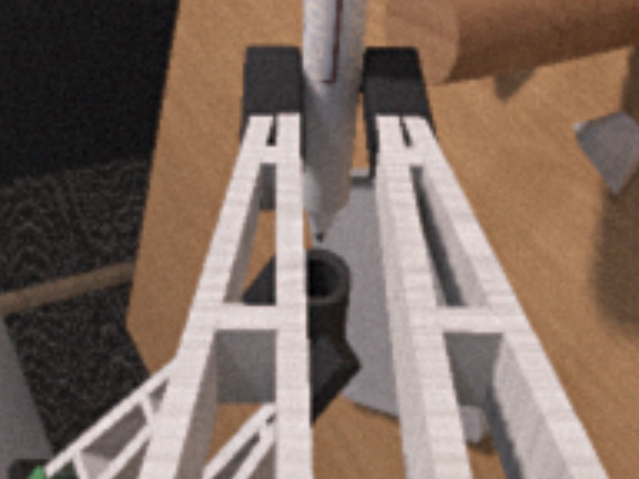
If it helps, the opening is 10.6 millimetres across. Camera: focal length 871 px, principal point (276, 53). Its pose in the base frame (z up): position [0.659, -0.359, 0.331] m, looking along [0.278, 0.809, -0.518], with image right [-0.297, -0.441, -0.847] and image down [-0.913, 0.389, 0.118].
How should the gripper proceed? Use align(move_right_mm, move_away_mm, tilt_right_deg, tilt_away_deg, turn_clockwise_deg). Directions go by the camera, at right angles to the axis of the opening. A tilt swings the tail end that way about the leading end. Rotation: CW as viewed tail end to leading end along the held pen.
align(-0.3, 14.8, 0, 1, 0)
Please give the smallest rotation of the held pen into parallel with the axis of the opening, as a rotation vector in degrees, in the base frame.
[0, 1, 1]
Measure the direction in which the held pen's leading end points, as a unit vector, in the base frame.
[-0.53, 0.82, -0.22]
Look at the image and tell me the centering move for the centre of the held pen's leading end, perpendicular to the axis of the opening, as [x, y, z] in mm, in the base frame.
[11.2, 5.5, -8.0]
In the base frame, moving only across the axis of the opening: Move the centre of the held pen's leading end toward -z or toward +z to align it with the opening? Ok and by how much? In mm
-z, 8.0 mm
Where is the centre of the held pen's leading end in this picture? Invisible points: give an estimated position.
(319, 240)
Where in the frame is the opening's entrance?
(316, 274)
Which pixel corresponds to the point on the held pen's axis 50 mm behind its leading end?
(334, 25)
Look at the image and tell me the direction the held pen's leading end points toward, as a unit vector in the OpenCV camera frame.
[-0.01, 0.78, 0.63]
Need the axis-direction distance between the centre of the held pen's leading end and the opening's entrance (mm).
29.1 mm
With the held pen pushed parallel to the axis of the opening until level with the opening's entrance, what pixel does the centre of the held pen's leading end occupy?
(313, 333)
